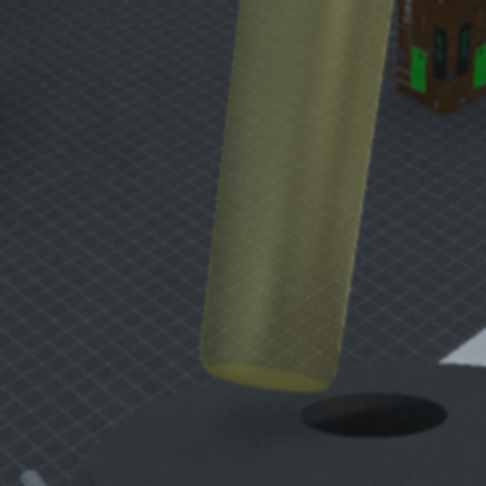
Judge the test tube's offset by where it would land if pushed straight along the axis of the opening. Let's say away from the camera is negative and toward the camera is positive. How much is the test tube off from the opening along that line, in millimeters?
+1.5 mm
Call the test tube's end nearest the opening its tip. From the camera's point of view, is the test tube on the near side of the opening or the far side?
The near side.
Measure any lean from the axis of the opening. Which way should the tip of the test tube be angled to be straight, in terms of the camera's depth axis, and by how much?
Away from the camera, 7°
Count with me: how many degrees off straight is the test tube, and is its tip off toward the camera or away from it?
7 degrees, toward the camera.
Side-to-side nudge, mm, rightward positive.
8.2 mm
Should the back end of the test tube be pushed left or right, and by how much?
Left, 10°
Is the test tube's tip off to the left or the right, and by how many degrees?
The left, 10°
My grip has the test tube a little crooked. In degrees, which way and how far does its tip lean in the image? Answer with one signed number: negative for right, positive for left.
10°
